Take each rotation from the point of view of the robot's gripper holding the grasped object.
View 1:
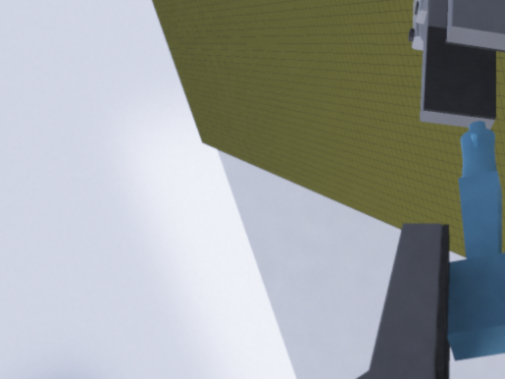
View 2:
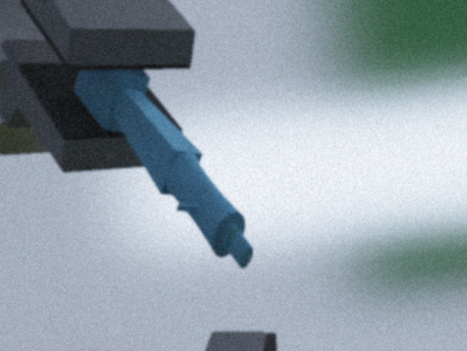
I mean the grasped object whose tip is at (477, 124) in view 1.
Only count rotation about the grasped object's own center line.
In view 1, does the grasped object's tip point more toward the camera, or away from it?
away
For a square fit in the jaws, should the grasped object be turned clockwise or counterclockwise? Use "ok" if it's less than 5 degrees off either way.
clockwise
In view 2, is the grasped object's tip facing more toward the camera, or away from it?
toward
